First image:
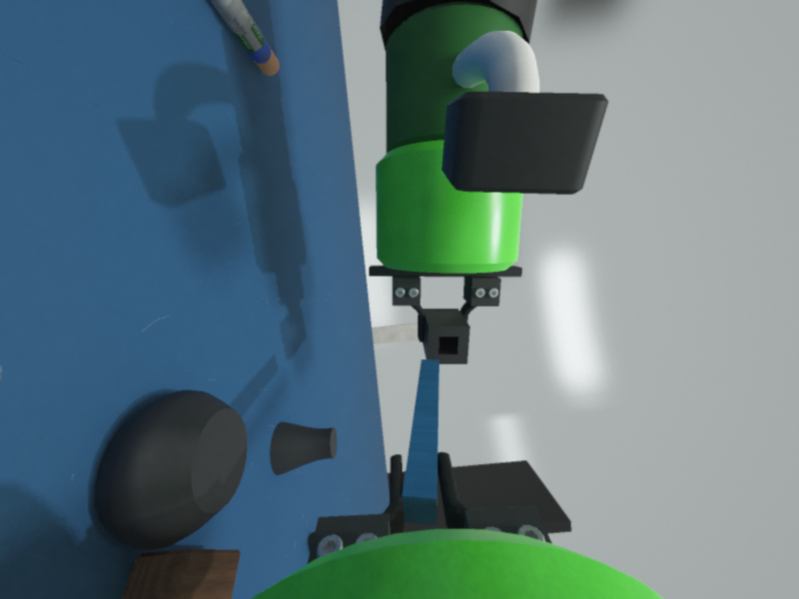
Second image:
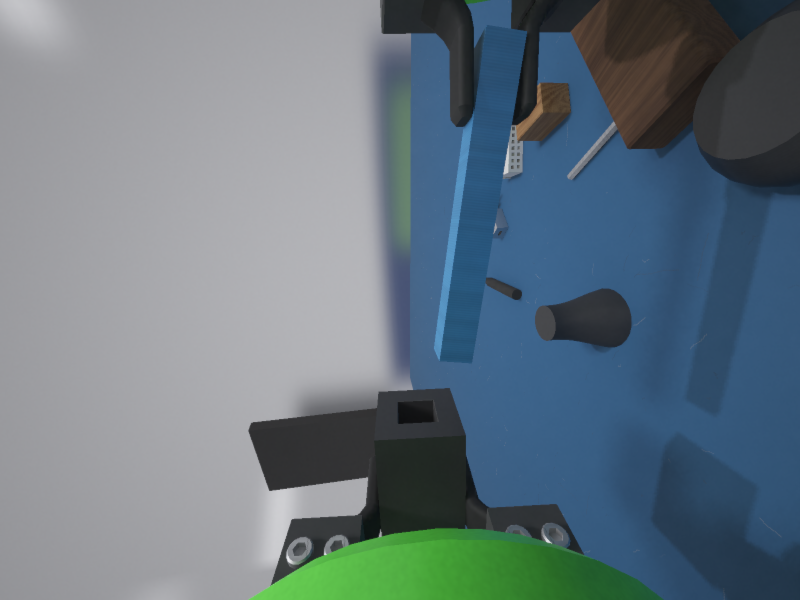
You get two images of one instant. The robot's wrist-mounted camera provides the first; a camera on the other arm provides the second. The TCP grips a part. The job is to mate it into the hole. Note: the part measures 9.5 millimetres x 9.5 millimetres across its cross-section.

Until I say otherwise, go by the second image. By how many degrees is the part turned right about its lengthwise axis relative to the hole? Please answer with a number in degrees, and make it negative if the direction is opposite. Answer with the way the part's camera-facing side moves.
2
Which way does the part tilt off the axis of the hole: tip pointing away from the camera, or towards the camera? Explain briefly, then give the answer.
If it were straight, the part would be seen about 66° from end-on
It's seen about 68° from end-on
Its back end leans 68 - 66 = 2° away from the camera, so its tip points towards the camera
Answer: towards
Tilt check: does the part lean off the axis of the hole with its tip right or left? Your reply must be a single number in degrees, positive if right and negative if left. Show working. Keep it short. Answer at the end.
Tip at (452,355)
50 mm back along its center line: (478,179)
If it were straight, that would be at (450,178)
The difference has a component of 28.1 px right
At about 3.88 px/mm, that's 28.1 / 3.88 = 7.2 mm
Its back end leans asin(7.2 / 50) = 8° that way, so its tip points left
Answer: -8
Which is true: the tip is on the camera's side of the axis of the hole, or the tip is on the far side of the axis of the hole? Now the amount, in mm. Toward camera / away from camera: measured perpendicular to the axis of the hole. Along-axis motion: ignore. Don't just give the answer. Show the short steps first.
The second image: tip at (452,355), hole at (416,410)
The first image: tip at (430,367), hole at (448,345)
Let g be the gap along the axis, d the offset away from the second image's camera, and s the offset to the right in the second image
s ≈ 10.7 mm
In the second image it looks 15.4 mm out along the axis: 0.83 g + 0.55 d - 0.04 s = 15.4
In the first image it looks -13.1 mm across the axis (right is positive): -0.5 d - 0.87 s = -13.1
Solving: g = 14.0 mm, d = 7.6 mm
Answer: 7.6 mm to the far side
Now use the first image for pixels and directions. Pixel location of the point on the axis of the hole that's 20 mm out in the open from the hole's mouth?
(455,362)
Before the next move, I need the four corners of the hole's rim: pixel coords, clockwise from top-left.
(439,336), (458,337), (457,354), (438,354)
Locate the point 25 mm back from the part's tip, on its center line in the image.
(428,394)
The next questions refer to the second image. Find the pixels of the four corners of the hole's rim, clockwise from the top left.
(397,401), (433,399), (437,421), (398,423)
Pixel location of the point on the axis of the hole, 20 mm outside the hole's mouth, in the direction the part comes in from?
(414,346)
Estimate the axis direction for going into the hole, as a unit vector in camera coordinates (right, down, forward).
[0.05, 0.97, 0.24]
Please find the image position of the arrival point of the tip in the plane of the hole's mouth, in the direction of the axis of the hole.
(452,396)
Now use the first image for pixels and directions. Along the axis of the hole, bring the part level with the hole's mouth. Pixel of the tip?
(427,356)
